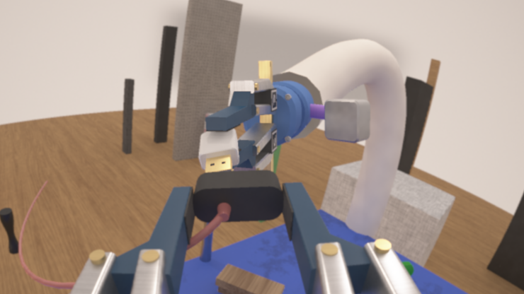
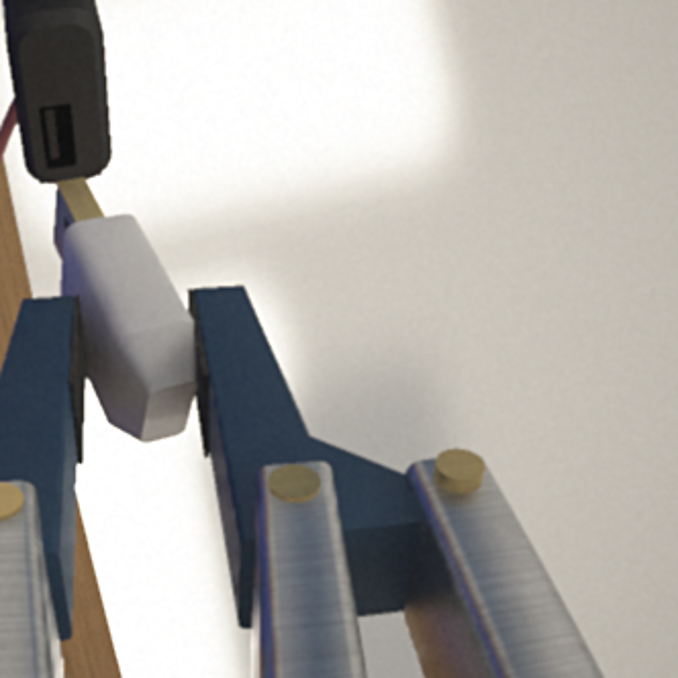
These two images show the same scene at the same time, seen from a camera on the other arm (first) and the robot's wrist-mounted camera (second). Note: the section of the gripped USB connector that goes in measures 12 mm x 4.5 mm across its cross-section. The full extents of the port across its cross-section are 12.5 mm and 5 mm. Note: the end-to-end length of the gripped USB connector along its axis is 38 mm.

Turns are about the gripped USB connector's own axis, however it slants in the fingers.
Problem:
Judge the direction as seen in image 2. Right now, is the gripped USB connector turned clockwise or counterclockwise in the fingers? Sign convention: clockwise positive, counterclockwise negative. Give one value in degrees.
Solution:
9
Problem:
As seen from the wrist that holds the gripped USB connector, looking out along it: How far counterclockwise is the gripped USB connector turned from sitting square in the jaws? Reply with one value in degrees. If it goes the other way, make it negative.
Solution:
-9
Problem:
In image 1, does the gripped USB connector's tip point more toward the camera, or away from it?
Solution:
toward
